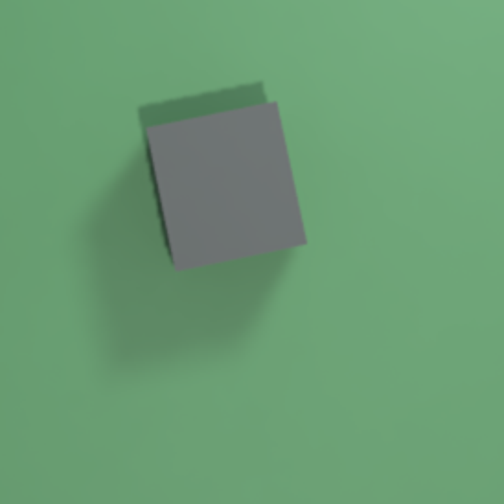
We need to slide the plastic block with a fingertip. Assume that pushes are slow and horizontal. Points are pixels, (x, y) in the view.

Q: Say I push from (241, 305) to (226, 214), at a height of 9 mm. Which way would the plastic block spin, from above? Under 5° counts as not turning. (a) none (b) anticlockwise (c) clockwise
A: a
